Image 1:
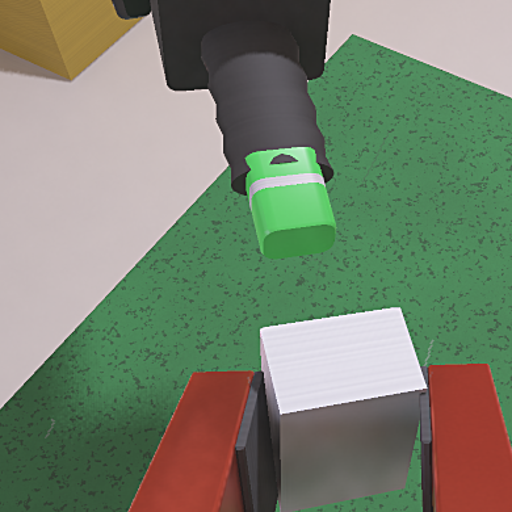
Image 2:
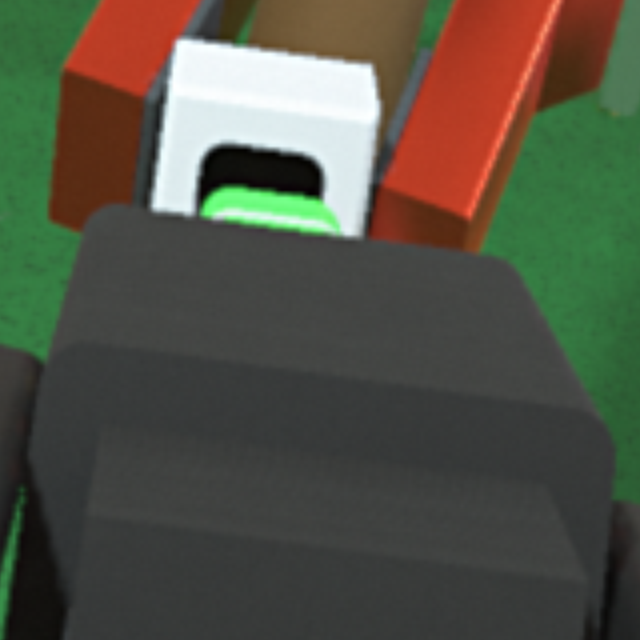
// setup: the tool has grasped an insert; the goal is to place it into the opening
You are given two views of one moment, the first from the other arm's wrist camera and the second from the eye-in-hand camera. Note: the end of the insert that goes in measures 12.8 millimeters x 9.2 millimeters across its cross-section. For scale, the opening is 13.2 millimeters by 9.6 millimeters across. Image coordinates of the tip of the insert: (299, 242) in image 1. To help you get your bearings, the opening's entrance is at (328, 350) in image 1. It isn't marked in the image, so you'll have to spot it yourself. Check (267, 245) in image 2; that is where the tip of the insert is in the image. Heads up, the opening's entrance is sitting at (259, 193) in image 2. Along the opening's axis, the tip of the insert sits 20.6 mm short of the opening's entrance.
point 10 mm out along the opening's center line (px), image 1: (315, 301)
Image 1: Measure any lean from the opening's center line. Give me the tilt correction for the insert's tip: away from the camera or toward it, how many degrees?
Toward the camera, 8°
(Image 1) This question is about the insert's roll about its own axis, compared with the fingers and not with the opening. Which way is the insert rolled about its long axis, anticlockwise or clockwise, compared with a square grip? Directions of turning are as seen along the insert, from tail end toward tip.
anticlockwise
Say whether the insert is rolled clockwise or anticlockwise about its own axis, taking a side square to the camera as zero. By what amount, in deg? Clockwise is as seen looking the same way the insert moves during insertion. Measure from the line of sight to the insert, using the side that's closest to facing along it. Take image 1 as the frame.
anticlockwise, 10°
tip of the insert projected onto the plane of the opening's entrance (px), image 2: (268, 164)
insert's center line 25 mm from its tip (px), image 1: (269, 125)
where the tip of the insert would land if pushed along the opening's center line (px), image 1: (326, 339)
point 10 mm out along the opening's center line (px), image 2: (258, 231)
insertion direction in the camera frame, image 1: [0.29, 0.82, -0.50]
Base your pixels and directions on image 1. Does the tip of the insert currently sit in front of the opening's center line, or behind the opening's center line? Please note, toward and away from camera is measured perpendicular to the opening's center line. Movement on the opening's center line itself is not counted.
in front
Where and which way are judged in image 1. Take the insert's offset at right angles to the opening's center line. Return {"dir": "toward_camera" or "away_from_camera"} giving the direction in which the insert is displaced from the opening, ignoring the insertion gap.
{"dir": "toward_camera"}
